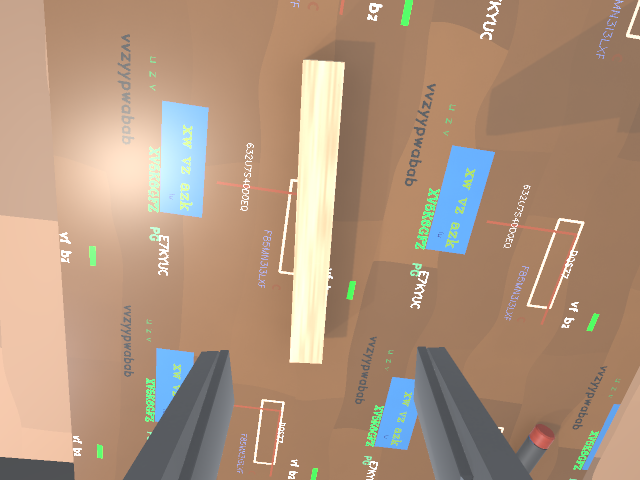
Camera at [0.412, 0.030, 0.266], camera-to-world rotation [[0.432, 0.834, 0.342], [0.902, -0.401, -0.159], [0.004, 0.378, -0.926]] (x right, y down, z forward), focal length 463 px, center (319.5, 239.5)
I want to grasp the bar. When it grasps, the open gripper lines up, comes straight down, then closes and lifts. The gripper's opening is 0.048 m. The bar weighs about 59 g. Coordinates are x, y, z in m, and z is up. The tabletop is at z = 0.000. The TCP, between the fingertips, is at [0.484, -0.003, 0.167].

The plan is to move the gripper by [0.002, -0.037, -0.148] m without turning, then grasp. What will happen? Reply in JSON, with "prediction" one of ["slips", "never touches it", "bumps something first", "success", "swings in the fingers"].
{"prediction": "bumps something first"}

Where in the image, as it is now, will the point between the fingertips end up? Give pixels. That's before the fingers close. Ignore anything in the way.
[263, 233]

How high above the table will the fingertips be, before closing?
0.019 m

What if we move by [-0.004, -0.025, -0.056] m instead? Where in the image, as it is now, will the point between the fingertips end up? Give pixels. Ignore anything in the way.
[257, 295]

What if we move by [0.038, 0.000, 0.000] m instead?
[379, 470]

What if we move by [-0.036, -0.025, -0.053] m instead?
[213, 225]

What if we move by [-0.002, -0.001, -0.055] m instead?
[316, 276]
